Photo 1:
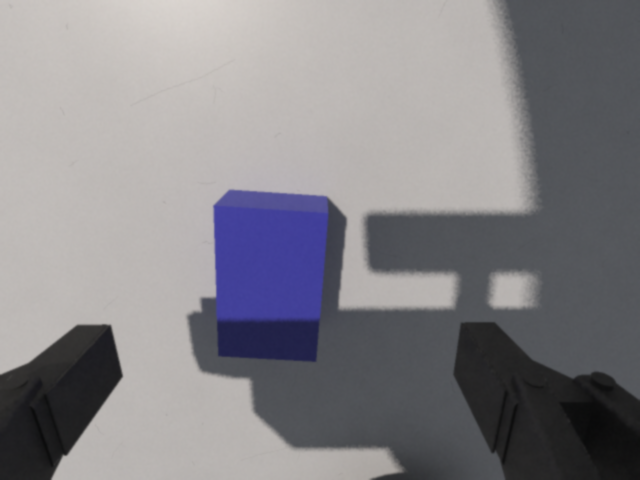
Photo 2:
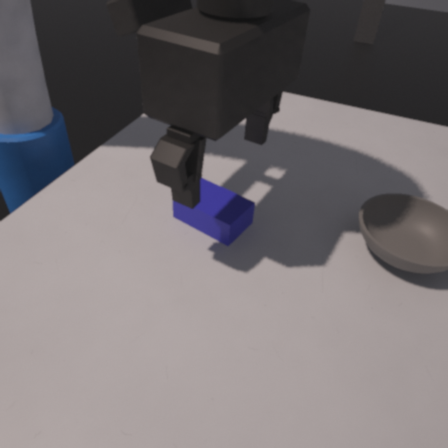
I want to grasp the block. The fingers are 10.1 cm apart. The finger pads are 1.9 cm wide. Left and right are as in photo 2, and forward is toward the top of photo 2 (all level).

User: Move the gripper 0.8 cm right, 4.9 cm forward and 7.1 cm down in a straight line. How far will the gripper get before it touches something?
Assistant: About 4.2 cm
